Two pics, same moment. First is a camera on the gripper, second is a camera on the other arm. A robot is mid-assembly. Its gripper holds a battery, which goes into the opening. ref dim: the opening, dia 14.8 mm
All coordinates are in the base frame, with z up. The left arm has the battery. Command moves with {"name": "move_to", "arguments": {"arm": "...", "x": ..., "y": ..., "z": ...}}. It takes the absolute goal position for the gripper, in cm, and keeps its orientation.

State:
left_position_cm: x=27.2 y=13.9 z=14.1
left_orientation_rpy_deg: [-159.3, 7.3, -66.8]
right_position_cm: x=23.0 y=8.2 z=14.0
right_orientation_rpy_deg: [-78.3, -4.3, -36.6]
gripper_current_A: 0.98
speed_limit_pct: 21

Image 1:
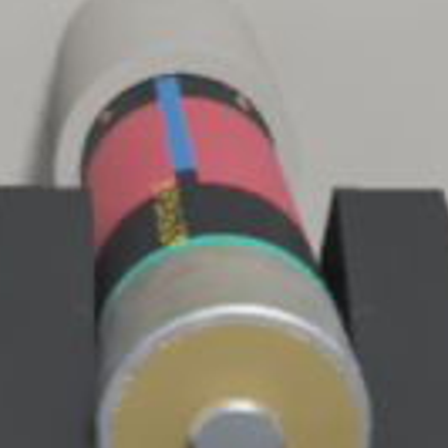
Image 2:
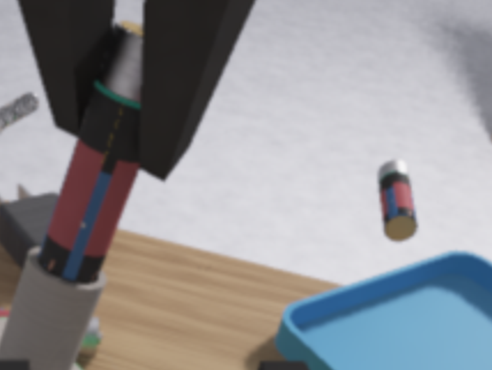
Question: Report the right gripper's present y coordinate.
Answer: 8.2 cm
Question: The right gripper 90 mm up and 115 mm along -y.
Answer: {"name": "move_to", "arguments": {"arm": "right", "x": 23.0, "y": -3.3, "z": 23.0}}
